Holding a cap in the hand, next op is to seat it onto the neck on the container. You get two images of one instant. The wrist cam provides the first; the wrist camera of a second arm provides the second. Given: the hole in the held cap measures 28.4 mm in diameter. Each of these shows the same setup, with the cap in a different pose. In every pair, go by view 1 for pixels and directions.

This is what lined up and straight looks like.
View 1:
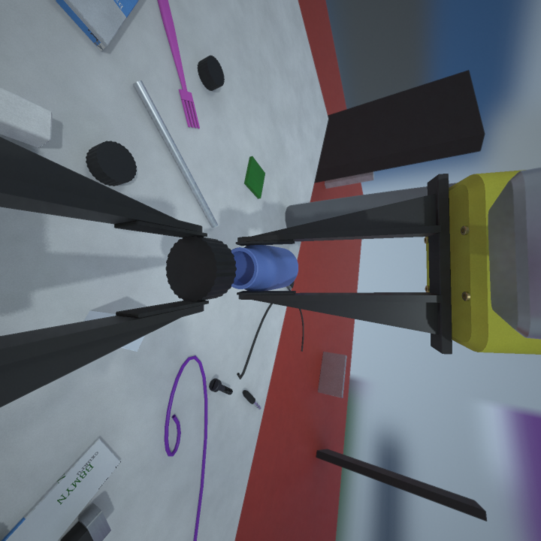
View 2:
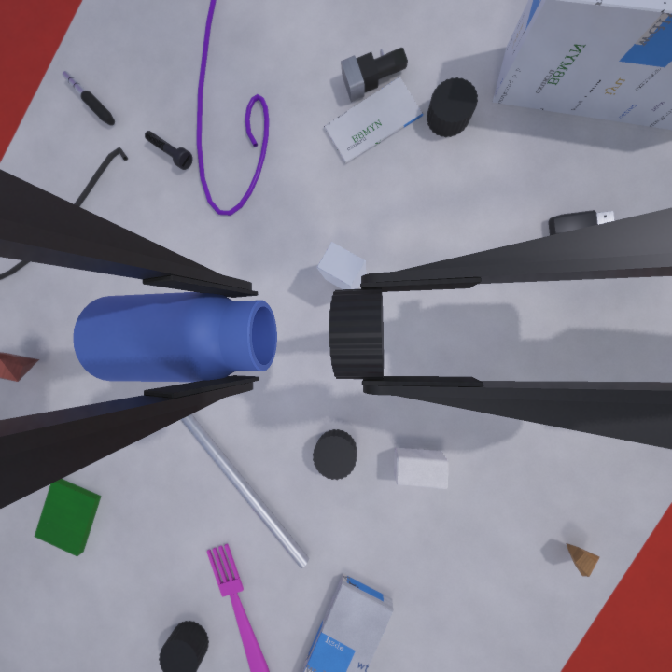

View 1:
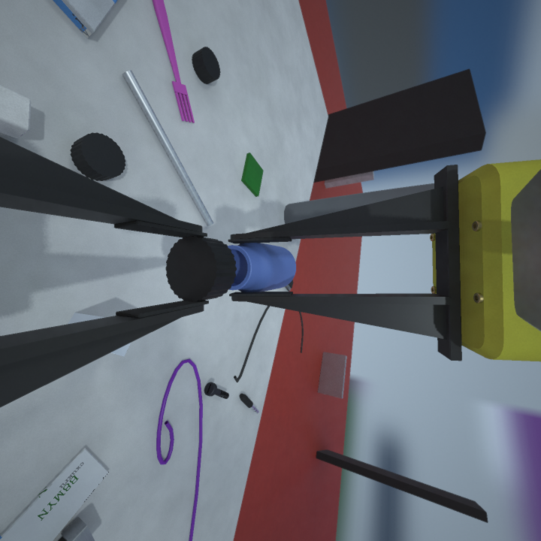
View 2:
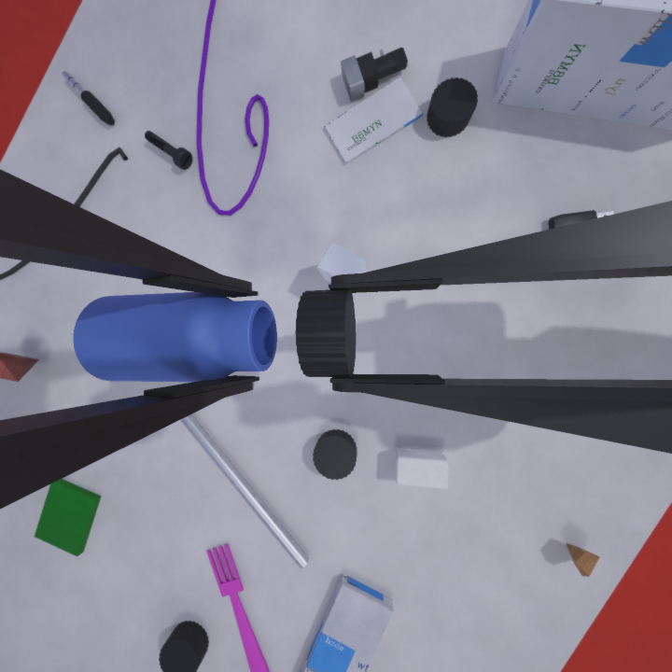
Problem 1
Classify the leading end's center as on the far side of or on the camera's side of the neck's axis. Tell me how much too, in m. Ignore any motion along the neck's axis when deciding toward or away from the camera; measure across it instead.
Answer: 0.0019 m to the far side
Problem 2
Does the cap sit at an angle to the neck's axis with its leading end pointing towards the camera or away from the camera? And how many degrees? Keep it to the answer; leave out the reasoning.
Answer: 0°
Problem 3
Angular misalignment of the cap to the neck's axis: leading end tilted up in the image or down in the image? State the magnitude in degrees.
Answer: 0°
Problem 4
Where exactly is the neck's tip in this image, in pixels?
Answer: (231, 267)
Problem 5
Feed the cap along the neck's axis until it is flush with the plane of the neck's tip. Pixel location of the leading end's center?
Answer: (228, 268)
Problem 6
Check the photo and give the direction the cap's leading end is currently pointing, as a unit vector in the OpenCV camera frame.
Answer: [0.43, -0.01, 0.90]

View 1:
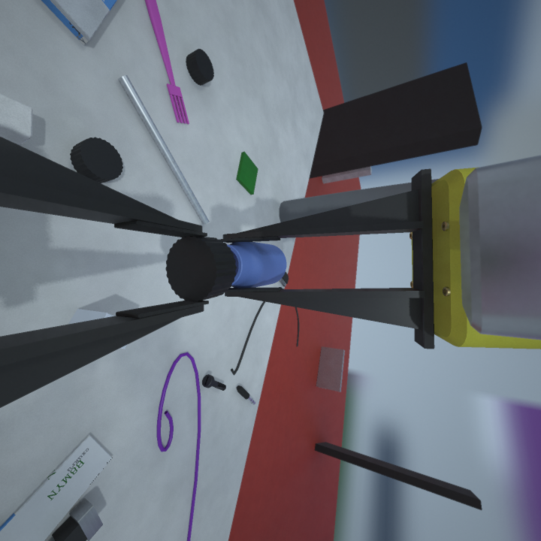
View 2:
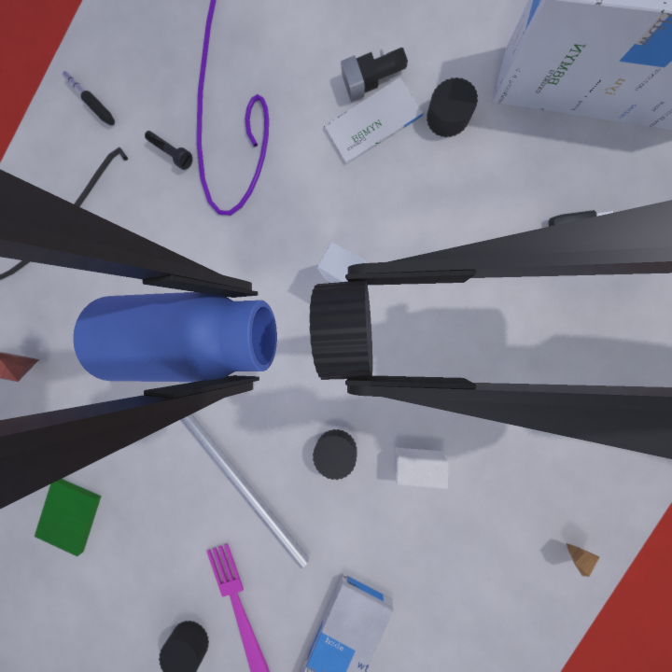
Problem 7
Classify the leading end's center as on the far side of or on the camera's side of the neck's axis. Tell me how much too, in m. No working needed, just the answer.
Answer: 0.0088 m to the camera's side
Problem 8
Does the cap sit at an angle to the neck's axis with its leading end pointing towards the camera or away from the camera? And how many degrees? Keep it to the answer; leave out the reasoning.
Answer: 1° towards
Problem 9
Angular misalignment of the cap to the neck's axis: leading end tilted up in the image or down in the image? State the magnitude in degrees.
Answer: 2° up
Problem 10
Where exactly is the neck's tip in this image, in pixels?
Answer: (223, 265)
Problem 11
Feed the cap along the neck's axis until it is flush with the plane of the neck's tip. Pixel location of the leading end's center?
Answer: (235, 266)
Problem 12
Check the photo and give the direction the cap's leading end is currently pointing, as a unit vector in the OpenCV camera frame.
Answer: [0.43, -0.07, 0.90]
